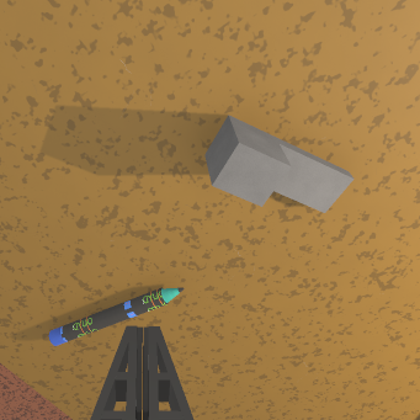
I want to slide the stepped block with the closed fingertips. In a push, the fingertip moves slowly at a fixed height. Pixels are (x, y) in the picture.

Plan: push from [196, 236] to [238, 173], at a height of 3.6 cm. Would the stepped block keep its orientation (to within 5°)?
No.
